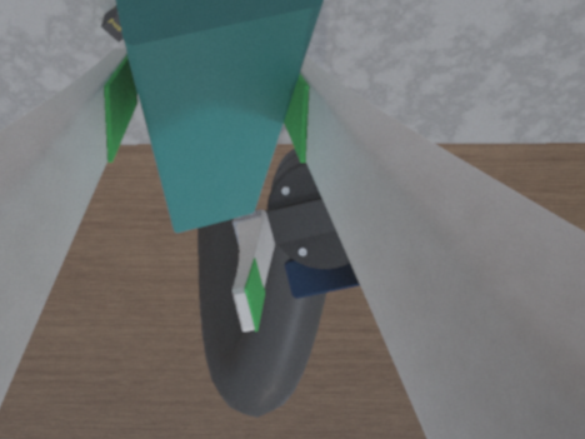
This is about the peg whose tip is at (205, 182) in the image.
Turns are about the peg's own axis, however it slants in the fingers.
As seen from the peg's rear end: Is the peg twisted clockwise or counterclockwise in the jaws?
Counterclockwise
